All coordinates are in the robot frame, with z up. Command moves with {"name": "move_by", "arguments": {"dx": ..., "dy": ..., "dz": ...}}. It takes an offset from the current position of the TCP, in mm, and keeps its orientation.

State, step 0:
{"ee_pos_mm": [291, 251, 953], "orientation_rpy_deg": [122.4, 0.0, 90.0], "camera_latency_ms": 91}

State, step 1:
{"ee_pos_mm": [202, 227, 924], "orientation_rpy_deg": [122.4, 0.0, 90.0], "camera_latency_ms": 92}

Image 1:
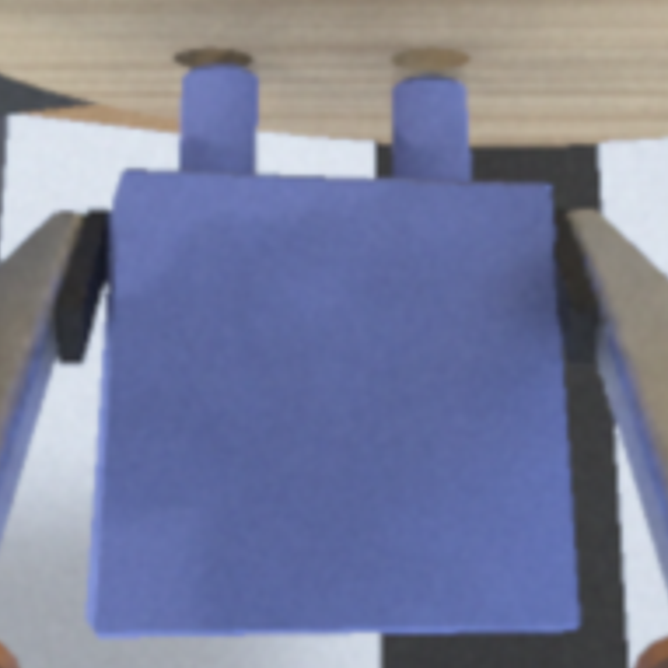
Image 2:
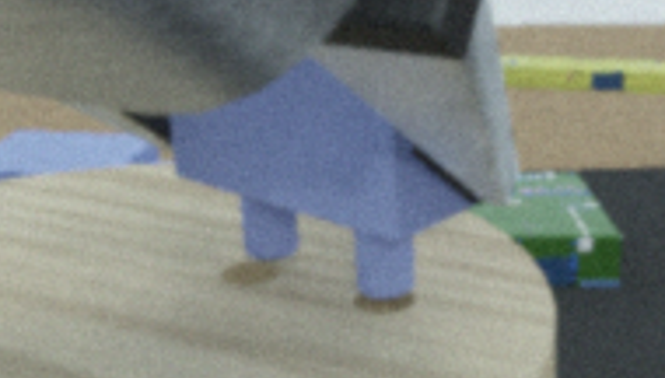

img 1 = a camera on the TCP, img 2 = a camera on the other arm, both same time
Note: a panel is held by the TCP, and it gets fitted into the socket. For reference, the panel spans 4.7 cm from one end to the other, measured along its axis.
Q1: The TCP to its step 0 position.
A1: {"name": "move_by", "arguments": {"dx": 89, "dy": 24, "dz": 29}}
